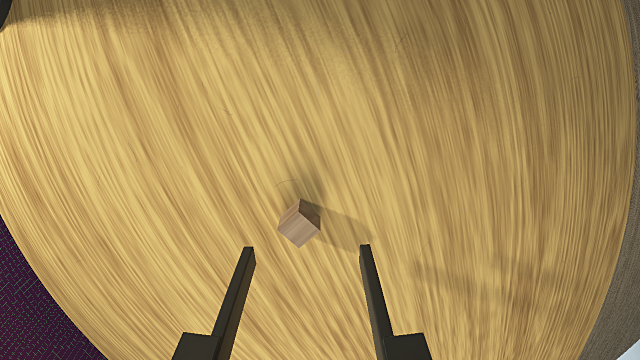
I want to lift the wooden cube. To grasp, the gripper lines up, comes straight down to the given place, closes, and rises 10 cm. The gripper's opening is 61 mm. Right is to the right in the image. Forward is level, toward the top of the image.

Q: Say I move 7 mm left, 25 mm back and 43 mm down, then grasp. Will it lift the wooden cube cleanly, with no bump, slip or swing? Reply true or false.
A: false

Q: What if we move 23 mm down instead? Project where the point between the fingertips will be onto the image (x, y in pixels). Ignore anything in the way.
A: [307, 234]

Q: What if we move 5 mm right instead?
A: [314, 255]

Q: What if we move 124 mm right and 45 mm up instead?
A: [531, 287]

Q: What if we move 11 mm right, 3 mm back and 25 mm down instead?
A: [324, 236]

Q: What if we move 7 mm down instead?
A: [307, 248]

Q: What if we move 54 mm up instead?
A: [302, 326]

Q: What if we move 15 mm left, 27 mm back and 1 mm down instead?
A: [284, 288]

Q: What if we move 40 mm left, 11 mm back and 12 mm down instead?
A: [246, 256]
